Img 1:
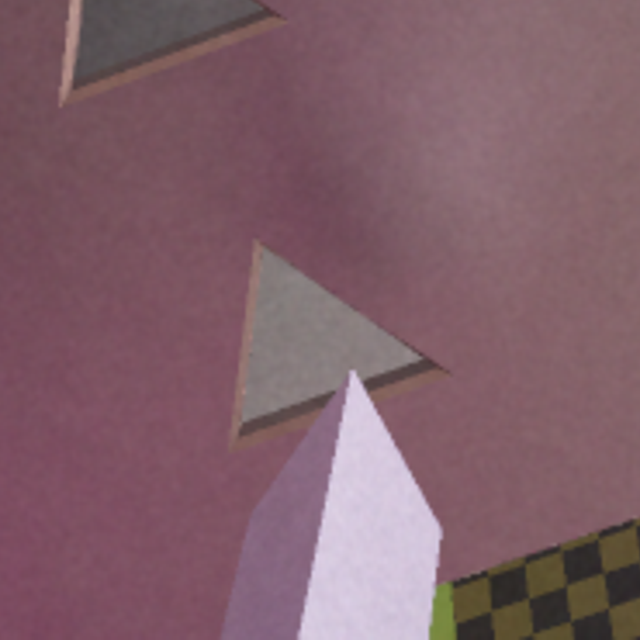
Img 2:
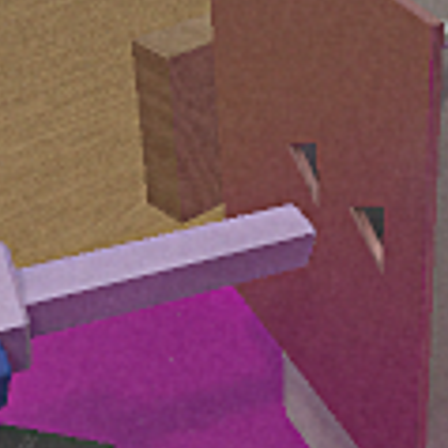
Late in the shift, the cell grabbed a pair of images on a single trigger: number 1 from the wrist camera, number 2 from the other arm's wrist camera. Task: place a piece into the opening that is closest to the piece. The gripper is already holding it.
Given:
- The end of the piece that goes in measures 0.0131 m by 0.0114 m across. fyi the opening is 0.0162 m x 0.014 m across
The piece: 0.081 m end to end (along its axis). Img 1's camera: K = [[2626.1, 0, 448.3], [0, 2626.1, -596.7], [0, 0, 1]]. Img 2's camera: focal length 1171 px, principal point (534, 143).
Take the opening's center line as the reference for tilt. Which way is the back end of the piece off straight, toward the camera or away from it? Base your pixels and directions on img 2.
Away from the camera, by 4°.

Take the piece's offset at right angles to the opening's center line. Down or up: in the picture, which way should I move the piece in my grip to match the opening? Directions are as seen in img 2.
down

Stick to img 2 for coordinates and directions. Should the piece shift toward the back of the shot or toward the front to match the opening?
Toward the back

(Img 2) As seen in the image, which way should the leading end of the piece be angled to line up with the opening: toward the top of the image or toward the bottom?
top

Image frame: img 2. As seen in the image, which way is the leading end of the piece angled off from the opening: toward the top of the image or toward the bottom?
bottom
